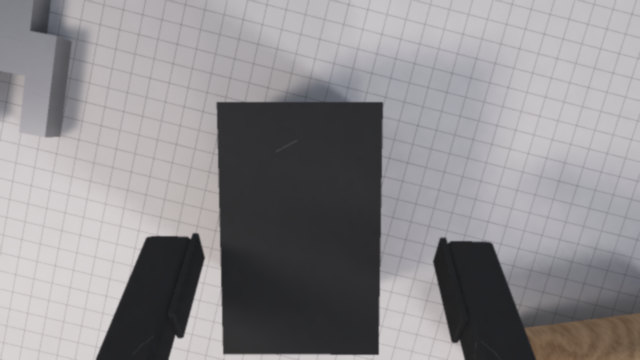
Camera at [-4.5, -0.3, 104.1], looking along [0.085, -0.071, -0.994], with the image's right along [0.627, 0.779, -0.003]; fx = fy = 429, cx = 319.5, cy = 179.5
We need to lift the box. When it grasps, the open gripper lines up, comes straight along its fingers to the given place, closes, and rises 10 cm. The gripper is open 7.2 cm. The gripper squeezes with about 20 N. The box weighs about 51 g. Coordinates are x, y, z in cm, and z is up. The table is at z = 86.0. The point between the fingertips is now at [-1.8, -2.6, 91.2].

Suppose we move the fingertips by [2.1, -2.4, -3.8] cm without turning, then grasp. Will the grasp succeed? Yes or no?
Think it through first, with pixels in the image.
Open fingertips: [217, 297] and [395, 300]
Their height above the table: 1.4 cm
Way in: clear.
The fingers overlap it by 1.0 cm from their tips.
Width at the pads: 4.7 cm
Once gripped, the pads press on it head-on.
Weight: about 51 g
Center of mass: [304, 214]
The pads can hold that.
Answer: Yes
